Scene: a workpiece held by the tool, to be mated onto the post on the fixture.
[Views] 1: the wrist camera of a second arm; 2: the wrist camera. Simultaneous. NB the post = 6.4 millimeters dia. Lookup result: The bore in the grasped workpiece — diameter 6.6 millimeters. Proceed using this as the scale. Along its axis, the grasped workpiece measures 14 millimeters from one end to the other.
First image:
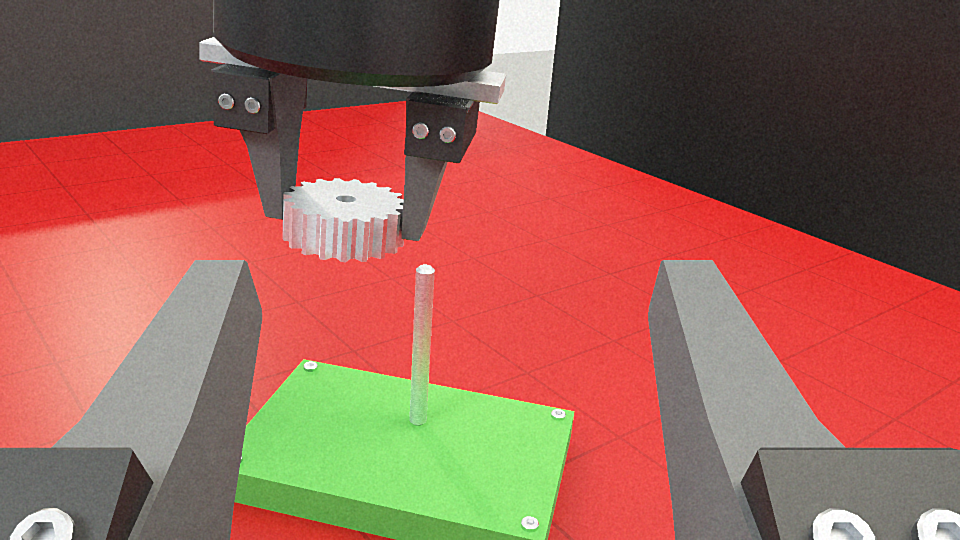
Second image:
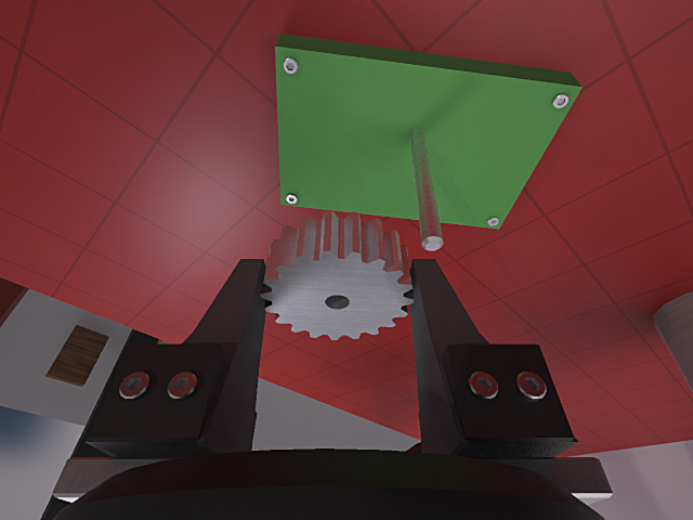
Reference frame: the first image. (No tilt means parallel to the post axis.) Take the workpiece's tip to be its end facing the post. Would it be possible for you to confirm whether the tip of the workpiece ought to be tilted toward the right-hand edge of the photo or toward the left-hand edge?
It ought to be tilted toward the right-hand edge.
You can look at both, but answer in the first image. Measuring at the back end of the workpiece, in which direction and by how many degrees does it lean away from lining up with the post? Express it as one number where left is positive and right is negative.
-2.8°
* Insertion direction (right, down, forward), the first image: [-0.07, 0.91, 0.41]
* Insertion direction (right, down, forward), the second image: [0.05, -0.76, 0.65]
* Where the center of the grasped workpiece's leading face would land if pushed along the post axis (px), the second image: (339,243)
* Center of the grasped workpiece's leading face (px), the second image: (338,263)
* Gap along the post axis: 7.7 mm
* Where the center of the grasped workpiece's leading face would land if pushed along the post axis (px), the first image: (343,258)
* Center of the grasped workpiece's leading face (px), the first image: (343,237)
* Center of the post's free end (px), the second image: (432,246)
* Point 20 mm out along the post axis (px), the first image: (428,211)
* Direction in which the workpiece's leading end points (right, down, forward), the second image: [0.00, -0.75, 0.66]
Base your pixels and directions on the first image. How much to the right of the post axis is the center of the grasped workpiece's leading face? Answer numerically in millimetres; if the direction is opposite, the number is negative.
-27.4
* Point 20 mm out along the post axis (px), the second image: (440,301)
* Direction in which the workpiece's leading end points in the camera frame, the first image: [-0.12, 0.91, 0.40]
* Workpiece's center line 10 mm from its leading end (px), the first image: (345,209)
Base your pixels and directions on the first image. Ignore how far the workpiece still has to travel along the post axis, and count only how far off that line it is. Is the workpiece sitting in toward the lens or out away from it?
out
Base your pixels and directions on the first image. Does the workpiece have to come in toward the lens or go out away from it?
in
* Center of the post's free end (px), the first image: (425,267)
